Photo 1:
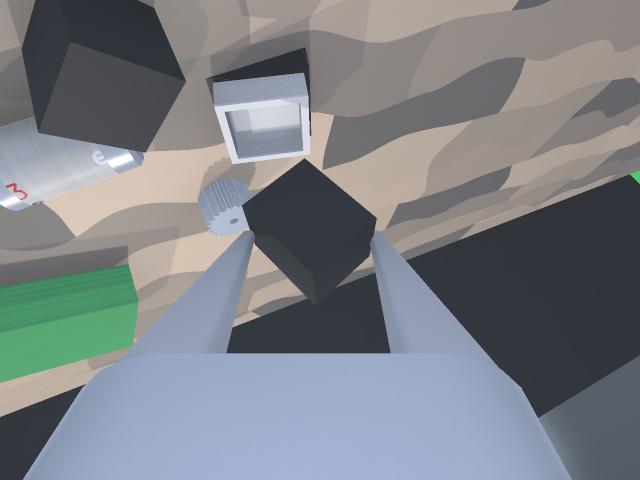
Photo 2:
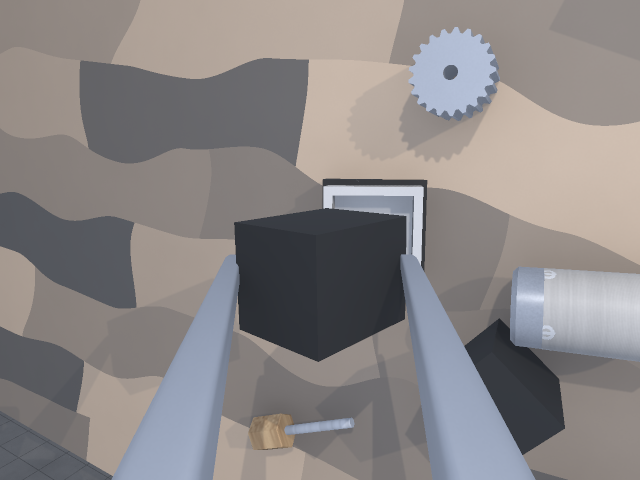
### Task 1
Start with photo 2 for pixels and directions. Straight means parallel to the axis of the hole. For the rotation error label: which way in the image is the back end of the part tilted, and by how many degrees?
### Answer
Left, 35°
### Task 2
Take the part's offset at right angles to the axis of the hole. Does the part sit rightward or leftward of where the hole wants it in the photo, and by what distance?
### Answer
Leftward, 1.3 mm
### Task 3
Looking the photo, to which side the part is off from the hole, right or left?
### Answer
Left
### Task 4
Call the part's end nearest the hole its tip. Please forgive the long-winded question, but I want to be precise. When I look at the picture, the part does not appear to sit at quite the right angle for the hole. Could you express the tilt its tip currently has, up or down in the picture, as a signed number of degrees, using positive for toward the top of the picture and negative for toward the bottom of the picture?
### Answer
+2°
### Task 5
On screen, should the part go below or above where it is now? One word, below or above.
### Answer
above
